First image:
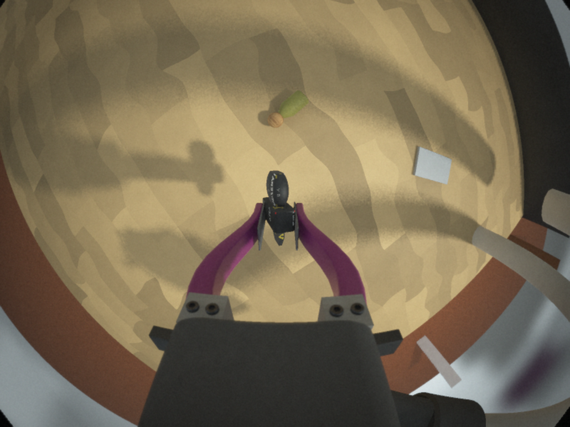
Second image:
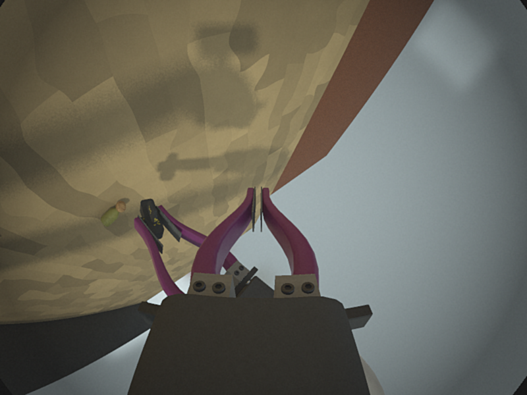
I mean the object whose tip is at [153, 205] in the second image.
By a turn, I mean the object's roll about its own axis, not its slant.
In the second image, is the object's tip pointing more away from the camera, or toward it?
toward

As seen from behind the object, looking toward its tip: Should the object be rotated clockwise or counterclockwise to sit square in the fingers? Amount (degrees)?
clockwise, 17°

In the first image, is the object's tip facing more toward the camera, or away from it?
away
